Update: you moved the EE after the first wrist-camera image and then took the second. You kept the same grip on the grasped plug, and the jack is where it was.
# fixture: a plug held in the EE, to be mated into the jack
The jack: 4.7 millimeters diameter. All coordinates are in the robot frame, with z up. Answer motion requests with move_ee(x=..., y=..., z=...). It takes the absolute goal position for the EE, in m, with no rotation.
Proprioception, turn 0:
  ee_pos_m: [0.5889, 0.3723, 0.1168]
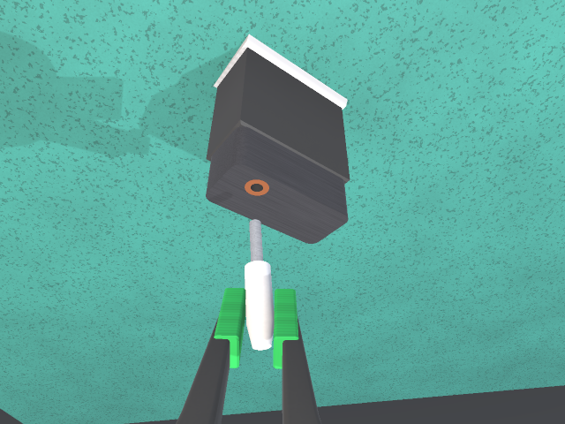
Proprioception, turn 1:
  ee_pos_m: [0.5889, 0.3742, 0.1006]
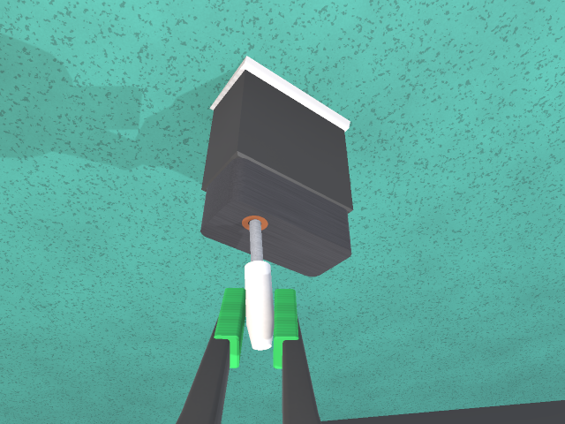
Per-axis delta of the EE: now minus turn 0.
[0.0000, 0.0019, -0.0162]
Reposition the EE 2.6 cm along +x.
move_ee(x=0.6149, y=0.3742, z=0.1006)
